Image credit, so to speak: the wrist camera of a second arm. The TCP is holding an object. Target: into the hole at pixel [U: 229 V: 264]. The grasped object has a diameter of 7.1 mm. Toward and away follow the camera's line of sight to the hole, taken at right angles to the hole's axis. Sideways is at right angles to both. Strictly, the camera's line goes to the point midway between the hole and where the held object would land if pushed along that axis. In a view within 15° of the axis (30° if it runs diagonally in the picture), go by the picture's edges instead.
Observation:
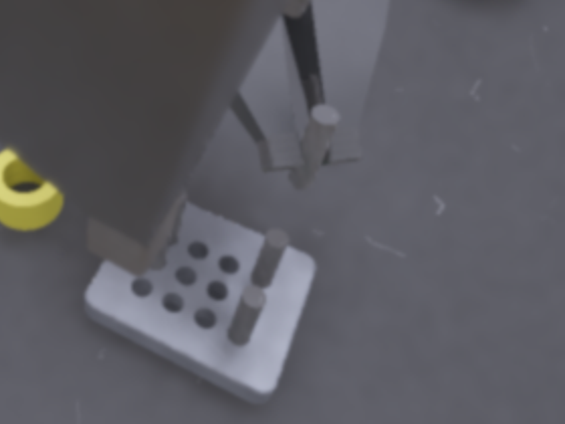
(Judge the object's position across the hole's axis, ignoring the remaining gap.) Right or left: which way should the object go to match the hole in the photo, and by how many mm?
Left, 11 mm
